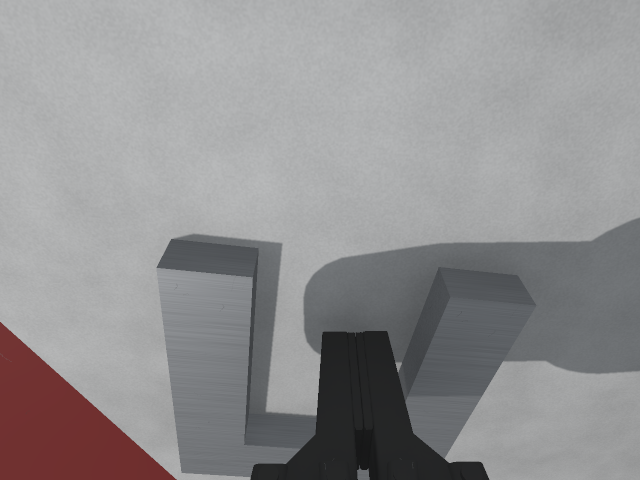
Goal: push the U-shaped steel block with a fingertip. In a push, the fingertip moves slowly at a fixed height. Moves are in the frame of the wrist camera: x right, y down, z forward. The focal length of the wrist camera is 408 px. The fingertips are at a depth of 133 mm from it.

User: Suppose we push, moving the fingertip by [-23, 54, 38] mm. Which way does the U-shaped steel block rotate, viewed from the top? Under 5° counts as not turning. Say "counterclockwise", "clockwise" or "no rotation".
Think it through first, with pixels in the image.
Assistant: The push goes from [353, 354] to [291, 458].
In the image, it goes mostly down.
The center of mass is at [321, 402]. Projected to the push's height, it's at [321, 408].
The push's line passes through the center of mass.
Pushing down, through the center of mass, slides it with almost no turn.
Answer: no rotation

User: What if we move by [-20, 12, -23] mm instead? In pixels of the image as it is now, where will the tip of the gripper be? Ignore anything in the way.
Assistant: [288, 423]

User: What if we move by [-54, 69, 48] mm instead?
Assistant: [224, 478]
